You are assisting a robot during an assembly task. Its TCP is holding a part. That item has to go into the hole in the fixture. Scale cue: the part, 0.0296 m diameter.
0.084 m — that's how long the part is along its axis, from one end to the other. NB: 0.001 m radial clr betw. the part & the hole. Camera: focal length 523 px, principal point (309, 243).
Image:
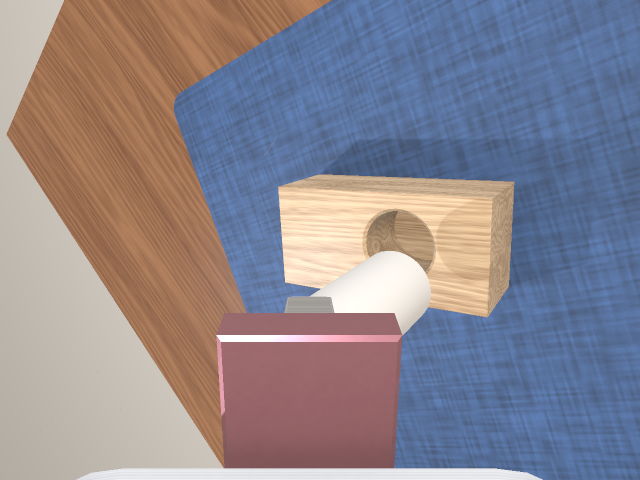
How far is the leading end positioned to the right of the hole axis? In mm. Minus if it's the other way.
10.7
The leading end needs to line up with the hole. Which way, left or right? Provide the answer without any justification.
left
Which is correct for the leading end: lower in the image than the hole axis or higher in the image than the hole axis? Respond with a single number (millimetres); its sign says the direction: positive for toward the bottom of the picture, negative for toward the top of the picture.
6.7
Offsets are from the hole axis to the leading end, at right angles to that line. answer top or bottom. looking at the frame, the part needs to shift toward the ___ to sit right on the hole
top
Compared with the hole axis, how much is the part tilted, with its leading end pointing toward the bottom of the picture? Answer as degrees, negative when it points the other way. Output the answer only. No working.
0
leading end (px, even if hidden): (395, 286)
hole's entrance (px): (397, 247)
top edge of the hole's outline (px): (399, 212)
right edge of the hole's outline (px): (432, 253)
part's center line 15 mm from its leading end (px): (379, 299)
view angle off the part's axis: 31°
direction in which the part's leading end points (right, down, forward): [0.53, -0.26, 0.81]
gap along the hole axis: 26.1 mm
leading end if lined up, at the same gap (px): (371, 264)
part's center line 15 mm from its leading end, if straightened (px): (379, 299)
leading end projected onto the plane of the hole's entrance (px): (420, 266)
